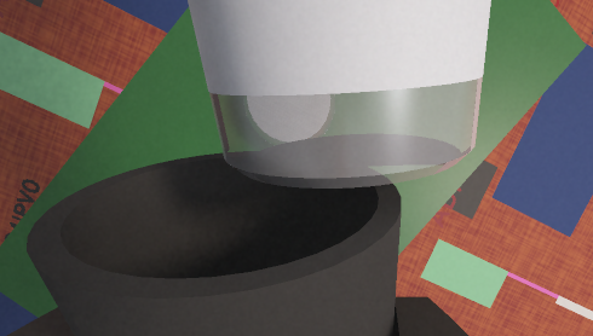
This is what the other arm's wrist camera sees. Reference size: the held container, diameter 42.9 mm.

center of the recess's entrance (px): (233, 197)
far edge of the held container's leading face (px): (337, 135)
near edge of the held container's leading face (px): (370, 186)
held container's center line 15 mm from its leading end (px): (344, 57)
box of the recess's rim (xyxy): [61, 155, 377, 277]
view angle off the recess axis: 69.2°
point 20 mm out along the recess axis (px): (203, 47)
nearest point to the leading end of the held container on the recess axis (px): (229, 179)
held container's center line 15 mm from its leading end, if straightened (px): (349, 58)

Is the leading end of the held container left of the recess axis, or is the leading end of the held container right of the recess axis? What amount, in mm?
right, 20 mm

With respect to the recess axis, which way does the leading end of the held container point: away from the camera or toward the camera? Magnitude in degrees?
toward, 3.5°

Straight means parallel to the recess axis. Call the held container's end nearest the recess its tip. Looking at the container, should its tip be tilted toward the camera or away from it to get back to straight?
away

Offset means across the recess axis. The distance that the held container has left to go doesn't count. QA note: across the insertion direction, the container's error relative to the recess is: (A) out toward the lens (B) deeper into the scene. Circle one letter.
B

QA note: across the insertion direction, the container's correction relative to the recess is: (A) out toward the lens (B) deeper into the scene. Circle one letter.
A

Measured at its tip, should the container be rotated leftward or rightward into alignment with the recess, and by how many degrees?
Leftward, 2.2°
